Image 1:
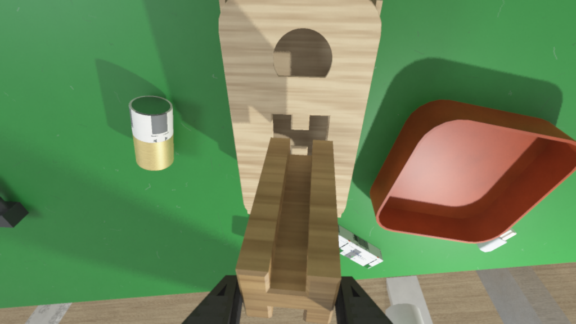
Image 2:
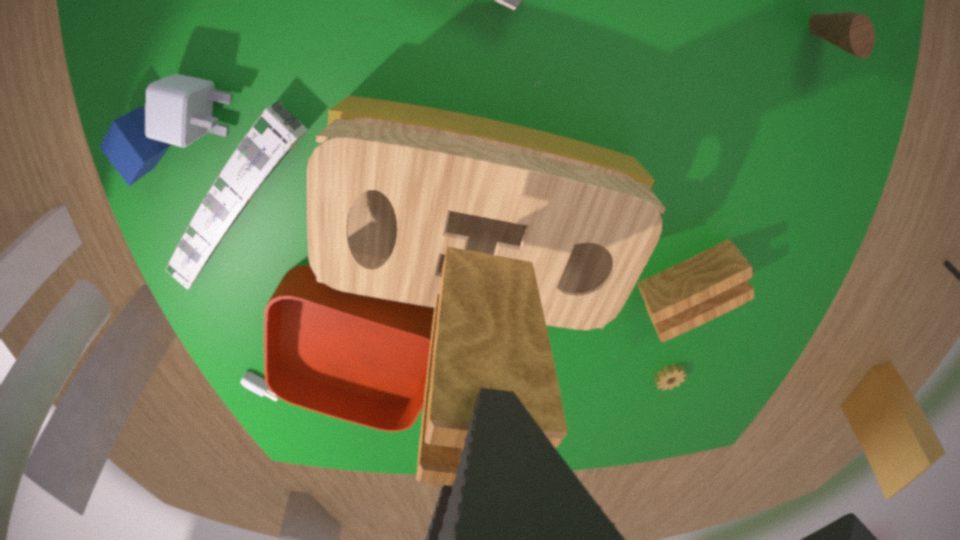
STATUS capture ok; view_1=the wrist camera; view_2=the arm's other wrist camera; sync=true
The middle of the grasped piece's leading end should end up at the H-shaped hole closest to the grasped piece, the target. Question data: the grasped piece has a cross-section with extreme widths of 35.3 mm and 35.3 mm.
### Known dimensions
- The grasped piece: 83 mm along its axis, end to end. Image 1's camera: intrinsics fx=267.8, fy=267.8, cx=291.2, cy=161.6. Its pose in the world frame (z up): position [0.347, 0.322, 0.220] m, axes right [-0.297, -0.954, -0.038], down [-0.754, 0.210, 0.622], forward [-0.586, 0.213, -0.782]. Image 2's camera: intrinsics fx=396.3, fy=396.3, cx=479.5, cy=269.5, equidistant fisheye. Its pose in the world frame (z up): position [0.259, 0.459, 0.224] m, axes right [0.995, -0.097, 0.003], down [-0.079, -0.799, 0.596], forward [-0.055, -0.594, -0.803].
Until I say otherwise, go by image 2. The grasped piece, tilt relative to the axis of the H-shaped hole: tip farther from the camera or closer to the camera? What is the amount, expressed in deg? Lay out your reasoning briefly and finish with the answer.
If it were straight, the grasped piece would be seen about 39° from end-on
It's seen about 36° from end-on
Its tail end leans 39 - 36 = 3° closer to the camera, so its tip points farther from the camera
Answer: farther, 3 degrees
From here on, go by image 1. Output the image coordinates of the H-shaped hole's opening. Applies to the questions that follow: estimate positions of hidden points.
[299, 139]
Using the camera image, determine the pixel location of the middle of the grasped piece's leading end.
[300, 162]
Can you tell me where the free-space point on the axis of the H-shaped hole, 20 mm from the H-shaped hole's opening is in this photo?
[299, 156]
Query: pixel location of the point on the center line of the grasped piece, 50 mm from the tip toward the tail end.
[294, 228]
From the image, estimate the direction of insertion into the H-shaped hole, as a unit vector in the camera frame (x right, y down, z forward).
[0.04, -0.62, 0.78]
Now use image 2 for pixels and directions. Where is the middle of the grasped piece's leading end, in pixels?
[480, 287]
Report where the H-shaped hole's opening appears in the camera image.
[480, 251]
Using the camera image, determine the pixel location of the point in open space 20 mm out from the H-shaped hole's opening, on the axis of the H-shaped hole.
[480, 277]
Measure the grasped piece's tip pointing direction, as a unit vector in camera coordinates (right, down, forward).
[-0.01, -0.56, 0.83]
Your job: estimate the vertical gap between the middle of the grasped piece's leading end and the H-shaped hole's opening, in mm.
25.7 mm
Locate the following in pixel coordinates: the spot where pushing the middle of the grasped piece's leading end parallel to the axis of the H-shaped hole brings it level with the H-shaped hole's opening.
[480, 253]
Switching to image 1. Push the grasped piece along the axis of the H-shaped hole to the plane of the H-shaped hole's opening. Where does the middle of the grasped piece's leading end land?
[301, 138]
